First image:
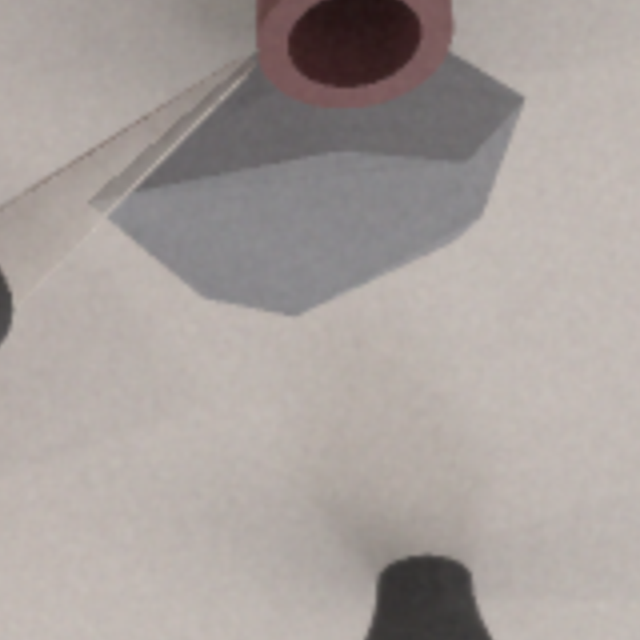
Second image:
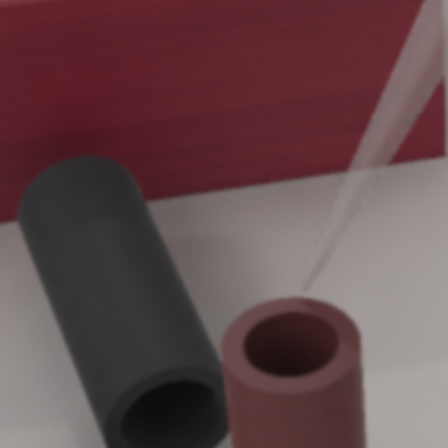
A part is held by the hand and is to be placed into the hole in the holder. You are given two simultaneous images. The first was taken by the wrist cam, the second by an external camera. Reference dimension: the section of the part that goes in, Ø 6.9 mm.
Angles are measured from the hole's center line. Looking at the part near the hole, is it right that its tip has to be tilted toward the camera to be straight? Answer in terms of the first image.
Yes

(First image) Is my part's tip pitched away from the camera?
Yes.

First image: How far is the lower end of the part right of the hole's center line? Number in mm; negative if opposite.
-7.9

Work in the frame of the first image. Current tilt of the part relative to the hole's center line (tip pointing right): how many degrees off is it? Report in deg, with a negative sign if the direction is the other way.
22

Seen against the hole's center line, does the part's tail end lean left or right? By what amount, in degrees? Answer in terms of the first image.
22 degrees left

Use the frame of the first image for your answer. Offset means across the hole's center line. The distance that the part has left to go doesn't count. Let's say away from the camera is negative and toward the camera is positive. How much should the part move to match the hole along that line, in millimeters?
+0.9 mm

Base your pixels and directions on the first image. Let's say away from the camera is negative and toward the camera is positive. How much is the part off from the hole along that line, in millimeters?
-0.9 mm
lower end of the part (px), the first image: (245, 63)
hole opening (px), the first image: (354, 40)
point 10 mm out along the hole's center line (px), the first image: (356, 132)
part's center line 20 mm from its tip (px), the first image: (134, 152)
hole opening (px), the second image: (290, 344)
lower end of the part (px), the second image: (303, 287)
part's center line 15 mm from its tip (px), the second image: (367, 166)
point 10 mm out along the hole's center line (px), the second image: (284, 269)
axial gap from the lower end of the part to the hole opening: 0.5 mm
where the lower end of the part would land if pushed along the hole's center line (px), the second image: (303, 291)
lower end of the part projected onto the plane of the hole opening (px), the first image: (245, 59)

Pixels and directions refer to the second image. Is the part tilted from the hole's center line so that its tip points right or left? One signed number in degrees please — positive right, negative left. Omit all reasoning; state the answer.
-29

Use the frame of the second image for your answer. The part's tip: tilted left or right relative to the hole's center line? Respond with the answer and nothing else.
left
